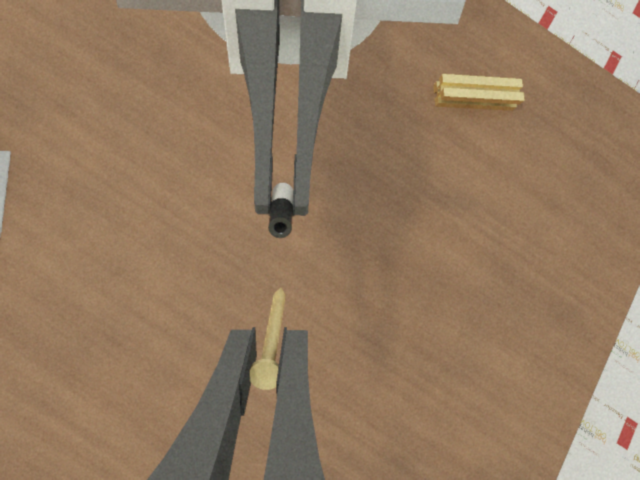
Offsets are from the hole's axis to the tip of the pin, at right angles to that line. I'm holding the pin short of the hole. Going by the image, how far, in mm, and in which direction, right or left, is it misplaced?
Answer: 1 mm, right
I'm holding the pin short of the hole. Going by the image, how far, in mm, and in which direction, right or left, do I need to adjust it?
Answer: 1 mm, left
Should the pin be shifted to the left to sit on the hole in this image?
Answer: Yes
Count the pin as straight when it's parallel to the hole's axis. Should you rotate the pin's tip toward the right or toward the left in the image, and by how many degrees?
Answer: Toward the left, 3°
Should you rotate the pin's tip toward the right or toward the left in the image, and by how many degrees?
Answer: Toward the left, 3°
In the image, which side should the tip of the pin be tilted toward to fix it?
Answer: Left
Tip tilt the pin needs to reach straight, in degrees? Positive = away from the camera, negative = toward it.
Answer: -7°
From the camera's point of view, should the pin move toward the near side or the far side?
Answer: Toward the near side.
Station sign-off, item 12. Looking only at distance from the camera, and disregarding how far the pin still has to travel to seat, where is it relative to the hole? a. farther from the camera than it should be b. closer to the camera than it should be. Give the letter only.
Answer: a
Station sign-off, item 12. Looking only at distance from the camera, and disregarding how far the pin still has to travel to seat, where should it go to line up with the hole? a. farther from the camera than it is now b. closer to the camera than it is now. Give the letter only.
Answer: b
